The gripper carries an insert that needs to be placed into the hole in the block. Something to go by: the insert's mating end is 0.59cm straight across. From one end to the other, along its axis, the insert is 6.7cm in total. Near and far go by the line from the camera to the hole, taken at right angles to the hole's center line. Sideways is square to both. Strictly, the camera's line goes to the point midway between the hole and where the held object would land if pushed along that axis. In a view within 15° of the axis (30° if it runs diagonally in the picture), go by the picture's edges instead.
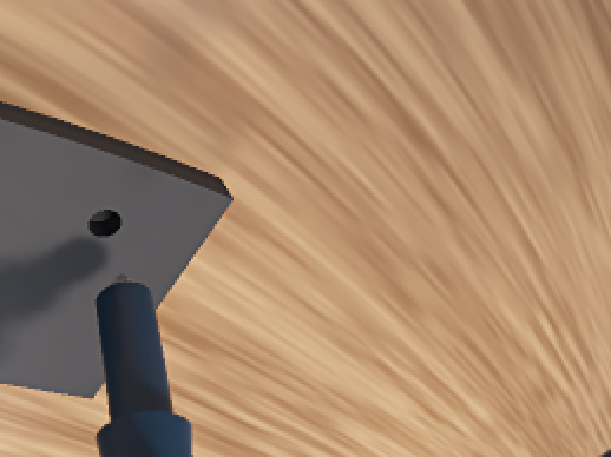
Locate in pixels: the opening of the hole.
(105,223)

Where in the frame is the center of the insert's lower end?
(121,279)

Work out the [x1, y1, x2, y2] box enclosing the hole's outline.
[88, 209, 121, 237]

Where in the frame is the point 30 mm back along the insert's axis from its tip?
(141,414)

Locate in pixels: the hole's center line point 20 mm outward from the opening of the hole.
(129,289)

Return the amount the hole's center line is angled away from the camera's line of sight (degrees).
38°

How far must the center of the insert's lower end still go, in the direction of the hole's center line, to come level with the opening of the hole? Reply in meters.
0.010 m

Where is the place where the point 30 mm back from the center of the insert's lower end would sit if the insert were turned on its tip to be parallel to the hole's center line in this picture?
(161,398)

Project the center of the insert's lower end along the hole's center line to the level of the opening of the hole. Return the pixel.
(109,246)

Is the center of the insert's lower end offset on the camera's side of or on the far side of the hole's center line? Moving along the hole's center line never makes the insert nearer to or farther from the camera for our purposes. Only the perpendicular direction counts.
far side

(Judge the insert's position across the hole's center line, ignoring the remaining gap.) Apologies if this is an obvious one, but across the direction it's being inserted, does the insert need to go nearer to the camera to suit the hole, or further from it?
nearer

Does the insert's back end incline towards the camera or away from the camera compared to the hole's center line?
away
